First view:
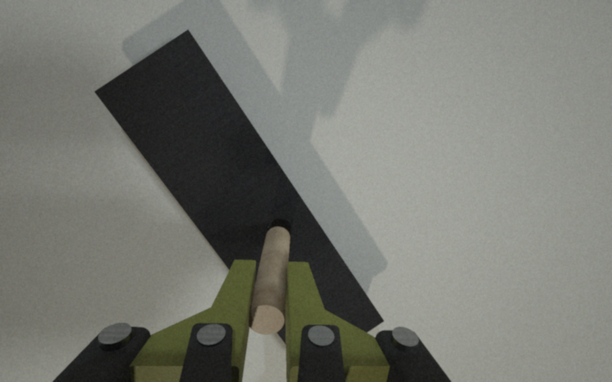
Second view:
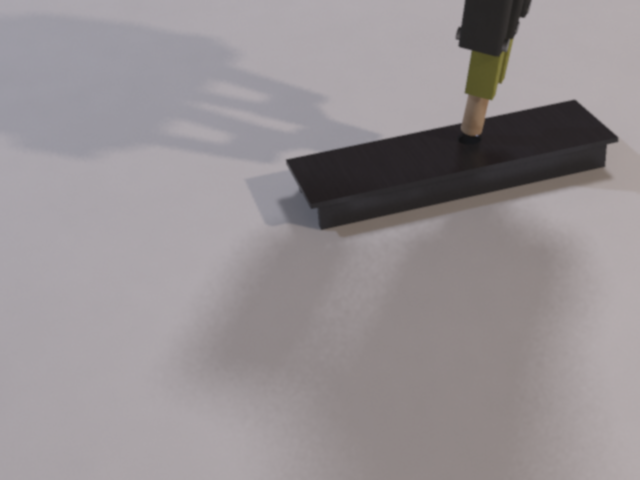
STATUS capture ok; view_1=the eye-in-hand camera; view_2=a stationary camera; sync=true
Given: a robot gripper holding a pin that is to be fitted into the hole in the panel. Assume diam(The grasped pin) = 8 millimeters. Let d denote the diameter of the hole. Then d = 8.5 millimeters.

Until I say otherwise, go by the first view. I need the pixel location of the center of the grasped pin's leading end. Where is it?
(278, 237)
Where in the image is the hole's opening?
(279, 231)
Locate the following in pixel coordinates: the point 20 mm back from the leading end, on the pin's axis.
(272, 272)
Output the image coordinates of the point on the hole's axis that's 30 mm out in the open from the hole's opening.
(279, 264)
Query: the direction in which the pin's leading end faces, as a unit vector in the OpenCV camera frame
[-0.02, -0.33, 0.94]
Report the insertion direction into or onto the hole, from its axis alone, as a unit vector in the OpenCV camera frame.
[-0.09, -0.13, 0.99]
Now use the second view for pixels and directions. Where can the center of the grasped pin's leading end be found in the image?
(471, 129)
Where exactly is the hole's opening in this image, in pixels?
(469, 138)
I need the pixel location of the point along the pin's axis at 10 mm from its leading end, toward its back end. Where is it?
(476, 107)
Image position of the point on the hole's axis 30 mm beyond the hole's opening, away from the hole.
(469, 66)
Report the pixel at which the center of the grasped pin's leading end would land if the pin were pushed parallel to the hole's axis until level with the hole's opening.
(471, 139)
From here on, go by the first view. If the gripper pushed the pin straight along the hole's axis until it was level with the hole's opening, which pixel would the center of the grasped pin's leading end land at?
(278, 234)
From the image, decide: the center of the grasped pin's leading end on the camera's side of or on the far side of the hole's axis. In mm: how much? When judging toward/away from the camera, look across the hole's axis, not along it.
0.8 mm to the far side
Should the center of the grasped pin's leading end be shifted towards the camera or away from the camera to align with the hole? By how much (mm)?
0.8 mm towards
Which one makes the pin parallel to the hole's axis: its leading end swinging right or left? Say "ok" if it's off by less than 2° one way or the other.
left
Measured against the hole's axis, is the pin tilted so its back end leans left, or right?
left
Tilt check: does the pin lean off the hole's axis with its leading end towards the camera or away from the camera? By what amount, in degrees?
11.7° towards
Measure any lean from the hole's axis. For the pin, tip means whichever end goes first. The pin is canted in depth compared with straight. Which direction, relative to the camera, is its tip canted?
Toward the camera
